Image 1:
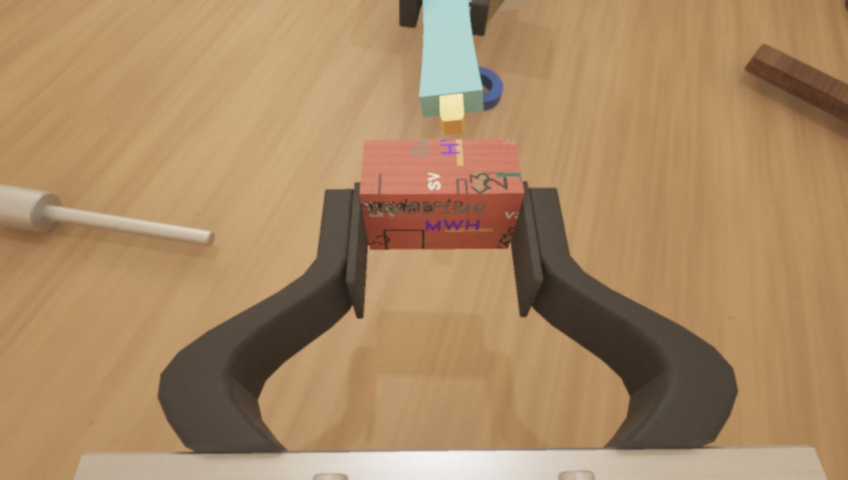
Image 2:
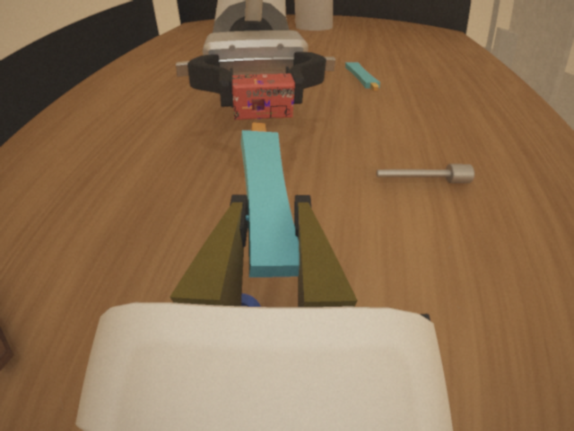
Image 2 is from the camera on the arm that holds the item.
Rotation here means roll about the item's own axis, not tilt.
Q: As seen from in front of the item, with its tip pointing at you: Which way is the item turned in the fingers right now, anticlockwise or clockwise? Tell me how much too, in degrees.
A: 10° anticlockwise
